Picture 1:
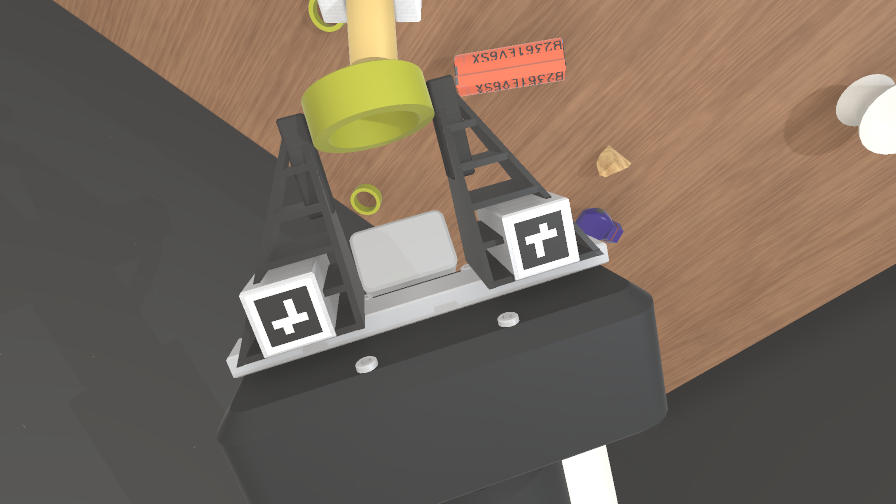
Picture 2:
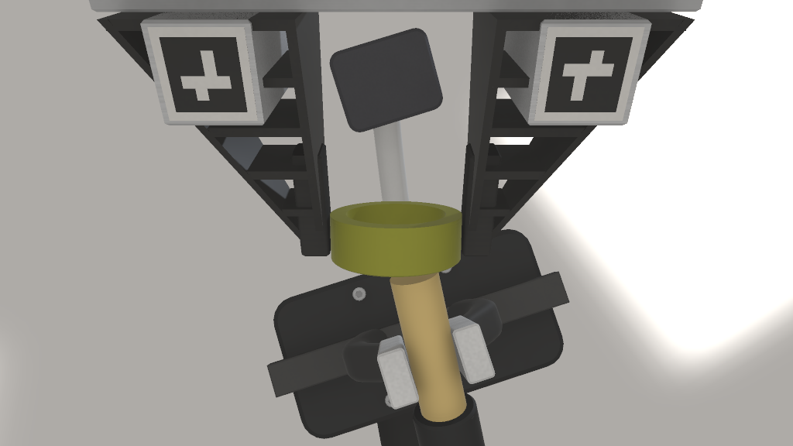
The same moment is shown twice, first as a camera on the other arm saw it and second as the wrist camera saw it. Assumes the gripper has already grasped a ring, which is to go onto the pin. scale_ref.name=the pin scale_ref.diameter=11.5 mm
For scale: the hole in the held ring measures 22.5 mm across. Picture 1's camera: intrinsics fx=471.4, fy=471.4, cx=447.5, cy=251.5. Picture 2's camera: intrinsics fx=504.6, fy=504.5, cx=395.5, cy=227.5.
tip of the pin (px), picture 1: (374,67)
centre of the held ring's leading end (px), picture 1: (363,90)
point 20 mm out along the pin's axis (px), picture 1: (380,150)
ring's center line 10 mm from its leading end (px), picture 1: (375,129)
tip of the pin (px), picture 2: (413,275)
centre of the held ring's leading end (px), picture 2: (396,256)
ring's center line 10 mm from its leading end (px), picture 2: (396,213)
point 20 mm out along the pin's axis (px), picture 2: (395,192)
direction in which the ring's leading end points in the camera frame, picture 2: [0.00, 0.97, 0.23]
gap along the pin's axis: 5.3 mm
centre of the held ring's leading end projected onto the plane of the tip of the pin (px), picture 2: (401,277)
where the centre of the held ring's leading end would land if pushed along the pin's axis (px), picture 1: (361,68)
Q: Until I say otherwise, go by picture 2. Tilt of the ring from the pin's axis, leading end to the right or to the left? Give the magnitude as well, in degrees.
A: left, 13°
